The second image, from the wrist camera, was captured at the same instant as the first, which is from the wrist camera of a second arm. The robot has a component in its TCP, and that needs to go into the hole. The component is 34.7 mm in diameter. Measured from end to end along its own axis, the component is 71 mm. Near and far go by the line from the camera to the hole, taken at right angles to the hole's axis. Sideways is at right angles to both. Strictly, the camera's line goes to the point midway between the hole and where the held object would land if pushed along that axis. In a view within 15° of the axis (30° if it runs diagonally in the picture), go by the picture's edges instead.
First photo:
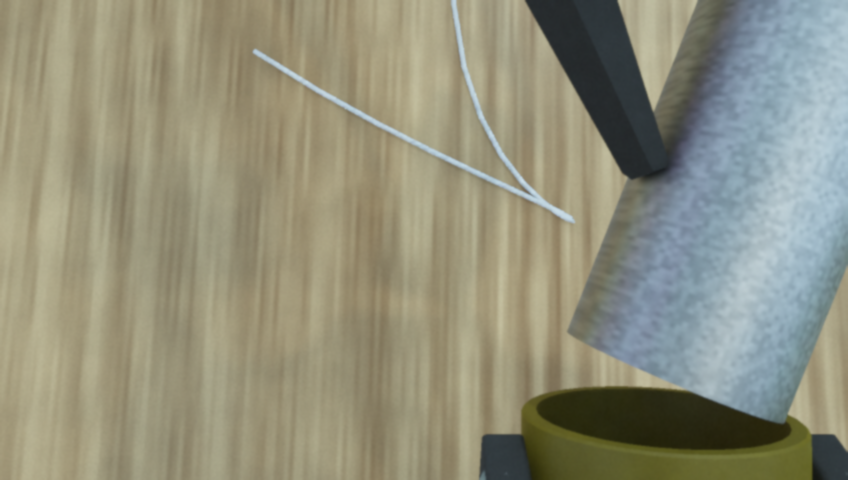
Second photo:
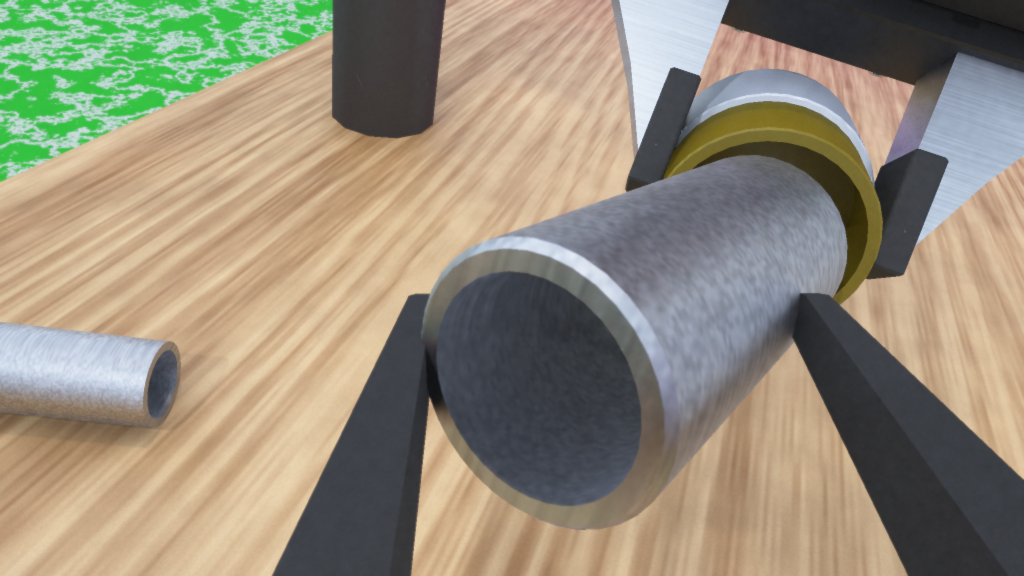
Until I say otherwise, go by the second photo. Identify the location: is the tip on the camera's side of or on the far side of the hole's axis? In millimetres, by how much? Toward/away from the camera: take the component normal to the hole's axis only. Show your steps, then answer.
The second photo: tip at [747, 247], hole at [759, 236]
The first photo: tip at [668, 373], hole at [655, 413]
Let g be the gap along the axis, d the offset away from the second photo's camera, and s the offset to the right in the second photo
s ≈ -2.2 mm
In the second photo it looks 1.9 mm out along the axis: 0.4 g + 0.92 d + 0.02 s = 1.9
In the first photo it looks 6.5 mm out along the axis: 0.97 g + 0.17 d - 0.16 s = 6.5
Solving: g = 6.5 mm, d = -0.7 mm
Final answer: Camera's side, 0.7 mm
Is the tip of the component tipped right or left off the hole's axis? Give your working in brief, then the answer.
Tip at [747, 247]
50 mm back along its center line: [620, 331]
If it were straight, that would be at [745, 408]
The difference has a component of 124.4 px left
At about 7.85 px/mm, that's 124.4 / 7.85 = 15.8 mm
Its back end leans asin(15.8 / 50) = 18° that way, so its tip points right
Final answer: Right
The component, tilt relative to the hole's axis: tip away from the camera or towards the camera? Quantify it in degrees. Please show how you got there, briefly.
Tip at [747, 247]
50 mm back along its center line: [620, 331]
If it were straight, that would be at [745, 408]
The difference has a component of 58.1 px towards the camera
At about 6.42 px/mm, that's 58.1 / 6.42 = 9.0 mm
Its back end leans asin(9.0 / 50) = 10° that way, so its tip points away from the camera
Final answer: Away, 10°
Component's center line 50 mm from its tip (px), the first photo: [783, 85]
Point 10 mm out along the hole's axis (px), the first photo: [655, 351]
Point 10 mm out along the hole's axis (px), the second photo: [760, 258]
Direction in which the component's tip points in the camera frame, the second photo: [0.60, -0.27, 0.75]
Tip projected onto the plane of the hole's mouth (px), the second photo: [747, 234]
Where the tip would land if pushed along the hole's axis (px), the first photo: [668, 412]
